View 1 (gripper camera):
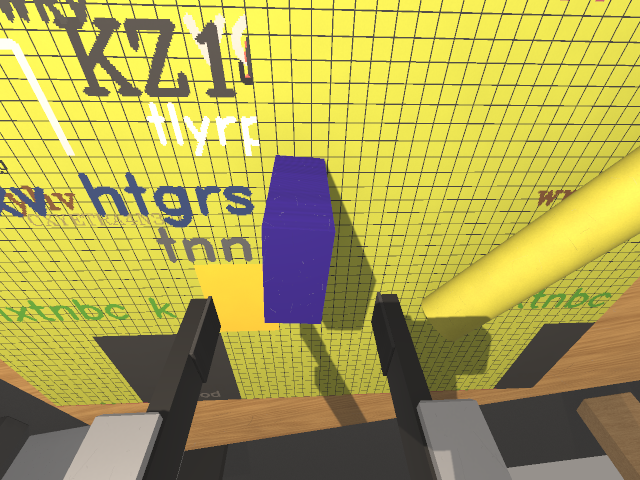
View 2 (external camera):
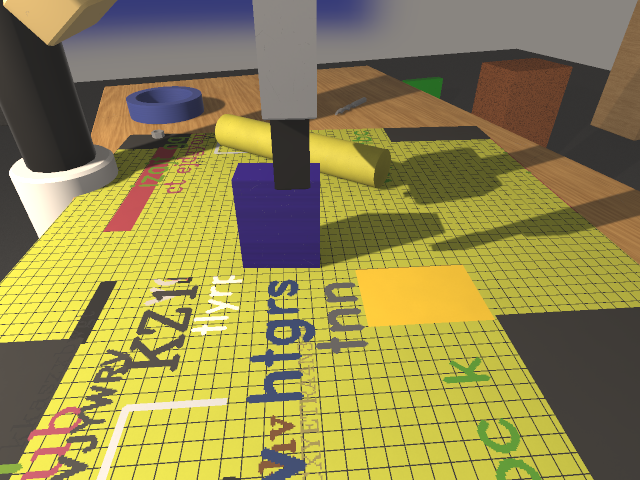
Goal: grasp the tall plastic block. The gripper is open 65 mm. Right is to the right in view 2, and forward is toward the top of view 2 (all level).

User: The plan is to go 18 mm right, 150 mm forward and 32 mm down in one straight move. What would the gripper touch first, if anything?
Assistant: The tall plastic block
